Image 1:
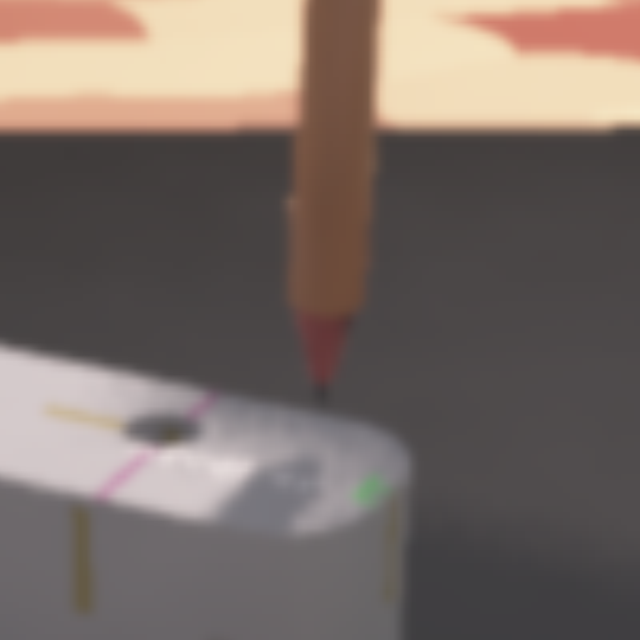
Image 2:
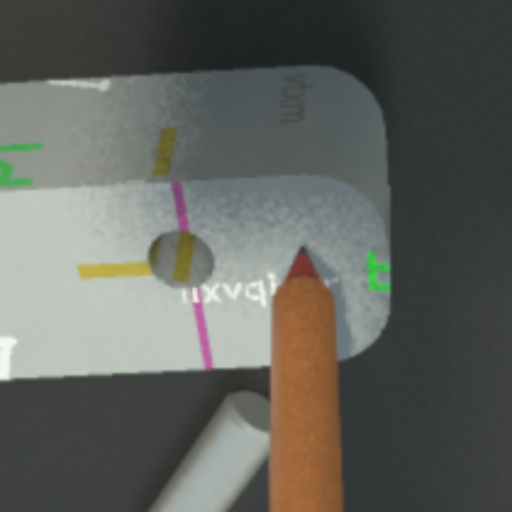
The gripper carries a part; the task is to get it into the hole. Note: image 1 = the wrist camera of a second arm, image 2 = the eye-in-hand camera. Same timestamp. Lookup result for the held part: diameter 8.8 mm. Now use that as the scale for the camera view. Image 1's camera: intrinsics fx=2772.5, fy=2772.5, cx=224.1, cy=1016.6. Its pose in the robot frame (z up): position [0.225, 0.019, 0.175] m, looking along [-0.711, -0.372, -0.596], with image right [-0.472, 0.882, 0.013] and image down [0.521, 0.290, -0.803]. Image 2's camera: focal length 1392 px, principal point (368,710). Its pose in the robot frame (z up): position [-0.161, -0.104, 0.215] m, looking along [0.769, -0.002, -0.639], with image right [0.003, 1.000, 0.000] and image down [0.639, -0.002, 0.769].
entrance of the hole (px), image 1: (162,430)
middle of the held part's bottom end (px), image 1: (320,403)
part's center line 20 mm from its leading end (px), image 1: (329,242)
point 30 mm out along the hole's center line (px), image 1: (162,185)
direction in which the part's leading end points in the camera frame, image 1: [-0.03, 0.77, 0.63]
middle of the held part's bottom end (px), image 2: (302,248)
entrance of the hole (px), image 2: (181,260)
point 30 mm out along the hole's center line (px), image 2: (161,386)
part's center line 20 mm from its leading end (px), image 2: (303,336)
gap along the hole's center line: 5.5 mm
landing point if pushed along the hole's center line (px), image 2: (303,227)
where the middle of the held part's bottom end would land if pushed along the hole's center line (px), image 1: (318,446)

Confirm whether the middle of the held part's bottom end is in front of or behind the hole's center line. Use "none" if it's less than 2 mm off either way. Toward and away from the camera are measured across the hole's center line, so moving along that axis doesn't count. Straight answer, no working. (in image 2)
in front

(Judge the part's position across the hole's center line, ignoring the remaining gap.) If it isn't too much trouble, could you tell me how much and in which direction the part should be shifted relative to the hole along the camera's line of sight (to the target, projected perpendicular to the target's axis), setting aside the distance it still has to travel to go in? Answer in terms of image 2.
8.3 mm away from the camera

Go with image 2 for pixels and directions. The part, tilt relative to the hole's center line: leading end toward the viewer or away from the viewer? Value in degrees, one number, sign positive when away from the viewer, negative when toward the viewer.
-2

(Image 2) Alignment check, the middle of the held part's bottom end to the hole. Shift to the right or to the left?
left

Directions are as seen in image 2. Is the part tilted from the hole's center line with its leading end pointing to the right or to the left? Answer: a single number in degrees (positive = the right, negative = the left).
-2

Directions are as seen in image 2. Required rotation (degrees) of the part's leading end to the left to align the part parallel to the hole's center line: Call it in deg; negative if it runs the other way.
-2
